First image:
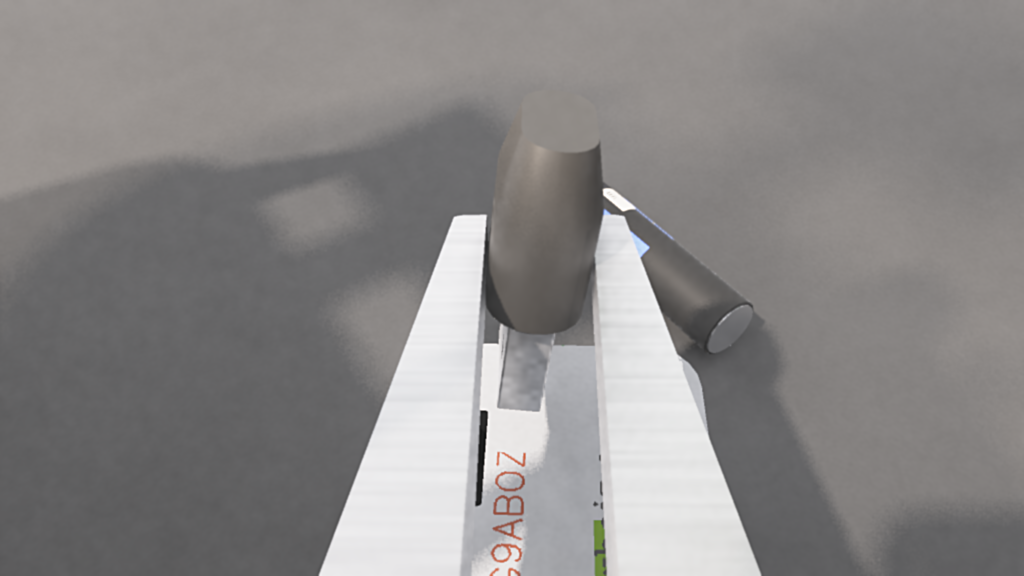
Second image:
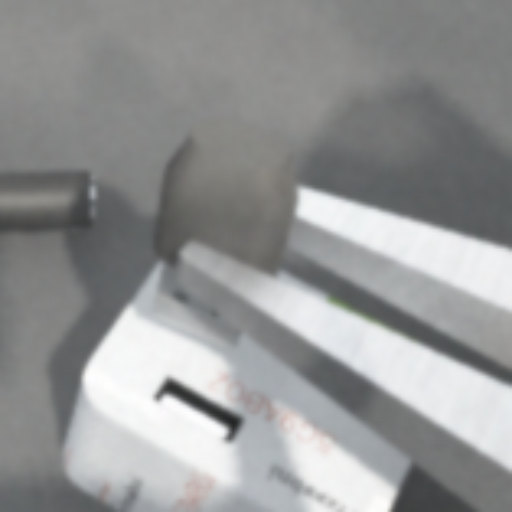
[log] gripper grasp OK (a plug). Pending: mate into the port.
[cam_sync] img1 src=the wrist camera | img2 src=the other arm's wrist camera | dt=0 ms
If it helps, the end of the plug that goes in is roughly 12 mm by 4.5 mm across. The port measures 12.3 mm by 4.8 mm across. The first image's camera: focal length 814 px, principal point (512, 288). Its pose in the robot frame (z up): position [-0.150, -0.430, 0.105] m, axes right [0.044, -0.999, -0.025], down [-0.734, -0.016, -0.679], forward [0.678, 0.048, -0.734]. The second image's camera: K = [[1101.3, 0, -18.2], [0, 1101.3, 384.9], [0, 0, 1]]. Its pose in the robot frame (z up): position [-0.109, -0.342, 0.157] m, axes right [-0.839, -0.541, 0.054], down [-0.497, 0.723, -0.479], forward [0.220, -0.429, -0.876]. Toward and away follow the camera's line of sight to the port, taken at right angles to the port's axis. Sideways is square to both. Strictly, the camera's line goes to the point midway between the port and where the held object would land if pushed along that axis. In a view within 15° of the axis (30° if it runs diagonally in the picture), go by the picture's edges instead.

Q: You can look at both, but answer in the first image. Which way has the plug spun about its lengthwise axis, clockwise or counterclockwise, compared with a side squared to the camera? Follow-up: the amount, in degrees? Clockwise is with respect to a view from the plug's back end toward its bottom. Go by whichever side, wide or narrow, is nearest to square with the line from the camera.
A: 6° counterclockwise
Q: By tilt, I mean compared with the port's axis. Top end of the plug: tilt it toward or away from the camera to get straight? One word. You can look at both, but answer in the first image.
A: toward
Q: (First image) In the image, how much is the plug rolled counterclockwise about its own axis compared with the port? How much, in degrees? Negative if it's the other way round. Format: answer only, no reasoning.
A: +1
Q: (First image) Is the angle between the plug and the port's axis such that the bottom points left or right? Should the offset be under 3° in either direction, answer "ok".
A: Left
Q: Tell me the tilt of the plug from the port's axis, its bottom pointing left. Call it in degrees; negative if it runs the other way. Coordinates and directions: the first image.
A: +8
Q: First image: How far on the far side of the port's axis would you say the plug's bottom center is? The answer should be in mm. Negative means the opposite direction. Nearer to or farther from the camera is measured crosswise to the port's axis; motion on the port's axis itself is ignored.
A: +4.4
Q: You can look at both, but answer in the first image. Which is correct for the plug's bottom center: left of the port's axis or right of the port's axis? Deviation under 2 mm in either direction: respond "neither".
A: Right
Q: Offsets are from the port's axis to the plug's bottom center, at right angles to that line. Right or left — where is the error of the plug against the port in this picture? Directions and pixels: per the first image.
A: Right
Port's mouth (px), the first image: (464, 455)
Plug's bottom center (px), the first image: (518, 370)
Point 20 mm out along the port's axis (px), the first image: (449, 342)
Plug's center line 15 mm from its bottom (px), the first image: (536, 259)
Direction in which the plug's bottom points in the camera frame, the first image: [-0.11, 0.77, 0.63]
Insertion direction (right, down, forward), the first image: [0.02, 0.68, 0.73]
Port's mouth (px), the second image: (198, 408)
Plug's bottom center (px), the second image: (200, 324)
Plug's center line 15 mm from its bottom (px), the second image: (218, 240)
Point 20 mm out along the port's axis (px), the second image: (236, 332)
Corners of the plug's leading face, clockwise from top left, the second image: (166, 297), (249, 331), (235, 353), (151, 317)
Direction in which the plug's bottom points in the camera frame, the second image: [0.00, 0.64, 0.77]
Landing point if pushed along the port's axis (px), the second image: (185, 358)
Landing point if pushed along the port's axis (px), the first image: (520, 417)
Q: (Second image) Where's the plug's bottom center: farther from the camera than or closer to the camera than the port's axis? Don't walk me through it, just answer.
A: Farther
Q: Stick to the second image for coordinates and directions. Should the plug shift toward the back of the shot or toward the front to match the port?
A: Toward the front
